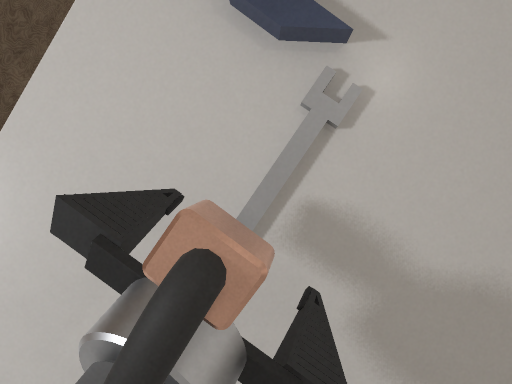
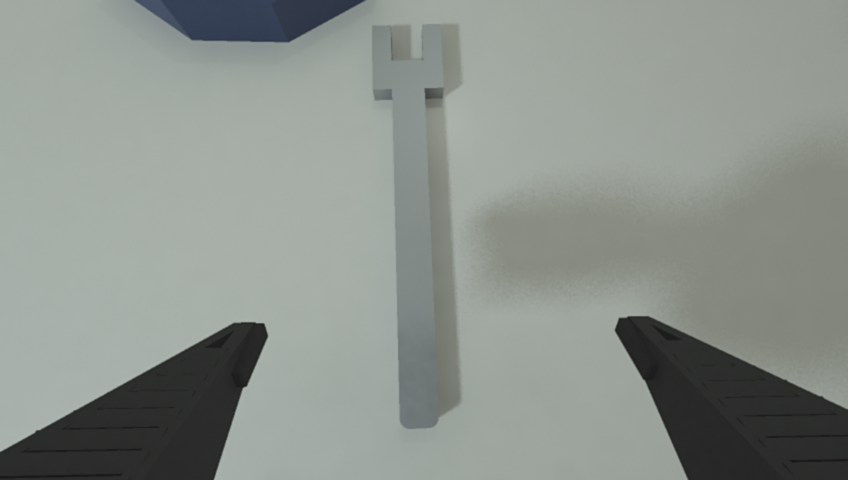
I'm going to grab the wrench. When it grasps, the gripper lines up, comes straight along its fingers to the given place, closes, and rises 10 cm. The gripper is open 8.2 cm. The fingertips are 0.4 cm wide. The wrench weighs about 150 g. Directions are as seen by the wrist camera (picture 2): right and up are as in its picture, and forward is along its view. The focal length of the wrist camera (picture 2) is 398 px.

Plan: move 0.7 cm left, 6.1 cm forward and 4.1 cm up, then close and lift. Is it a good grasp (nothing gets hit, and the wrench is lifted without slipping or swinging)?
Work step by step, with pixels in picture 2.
Open fingertips: (309, 187) and (521, 185)
Their height above the table: 0.9 cm
Way in: clear.
The fingers overlap it by 0.1 cm from their tips.
They meet a corner or a slope.
That's too steep for friction to hold.
Answer: No.
